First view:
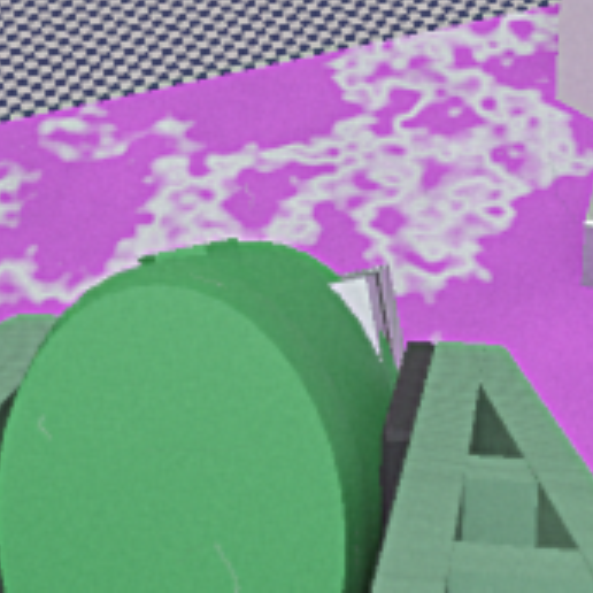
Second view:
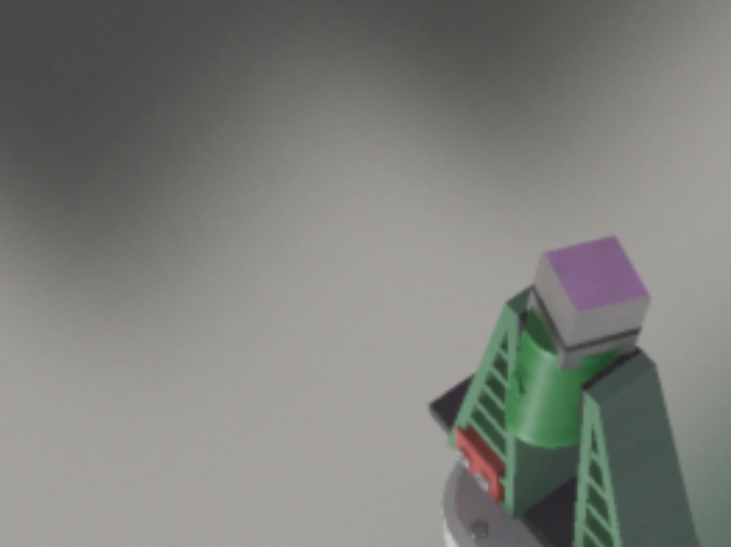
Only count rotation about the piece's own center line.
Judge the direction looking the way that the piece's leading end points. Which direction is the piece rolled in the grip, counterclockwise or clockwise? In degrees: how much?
counterclockwise, 14 deg
